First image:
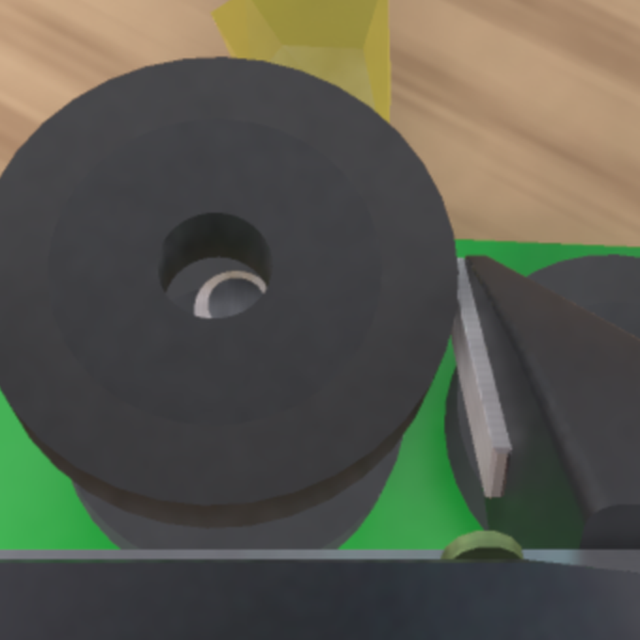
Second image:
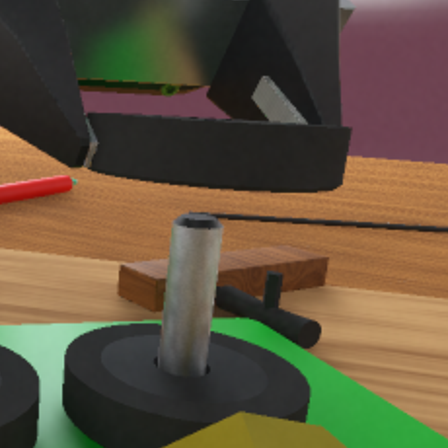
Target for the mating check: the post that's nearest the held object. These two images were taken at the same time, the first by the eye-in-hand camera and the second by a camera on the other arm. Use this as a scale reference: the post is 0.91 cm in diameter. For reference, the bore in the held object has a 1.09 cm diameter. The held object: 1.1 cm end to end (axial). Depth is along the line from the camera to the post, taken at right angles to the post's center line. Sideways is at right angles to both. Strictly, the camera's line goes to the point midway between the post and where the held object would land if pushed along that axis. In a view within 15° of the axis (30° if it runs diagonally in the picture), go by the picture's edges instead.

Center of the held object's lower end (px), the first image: [217, 306]
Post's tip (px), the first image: [236, 303]
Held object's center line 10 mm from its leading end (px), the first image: [214, 266]
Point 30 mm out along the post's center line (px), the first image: [245, 166]
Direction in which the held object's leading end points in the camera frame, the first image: [0.00, 0.38, 0.93]
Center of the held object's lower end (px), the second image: [204, 175]
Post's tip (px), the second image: [198, 216]
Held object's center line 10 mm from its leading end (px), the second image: [211, 122]
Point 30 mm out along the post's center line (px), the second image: [217, 50]
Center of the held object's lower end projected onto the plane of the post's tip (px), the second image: [199, 212]
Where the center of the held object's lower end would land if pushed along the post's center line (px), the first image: [216, 332]
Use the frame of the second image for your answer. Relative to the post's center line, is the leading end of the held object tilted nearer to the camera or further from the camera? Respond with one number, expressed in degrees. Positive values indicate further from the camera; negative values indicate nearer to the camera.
-2
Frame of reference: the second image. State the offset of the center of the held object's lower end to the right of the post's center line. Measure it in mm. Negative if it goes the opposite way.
0
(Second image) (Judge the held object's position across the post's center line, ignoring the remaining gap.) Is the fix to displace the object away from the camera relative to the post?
No
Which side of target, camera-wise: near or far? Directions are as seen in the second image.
Far.
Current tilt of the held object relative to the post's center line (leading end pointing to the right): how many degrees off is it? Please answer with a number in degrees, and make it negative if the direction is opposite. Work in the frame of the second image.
-1
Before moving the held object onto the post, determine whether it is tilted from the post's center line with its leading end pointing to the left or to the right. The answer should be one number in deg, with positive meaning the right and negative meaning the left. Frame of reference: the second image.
-1
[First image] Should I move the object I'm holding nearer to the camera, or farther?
I should move it farther.
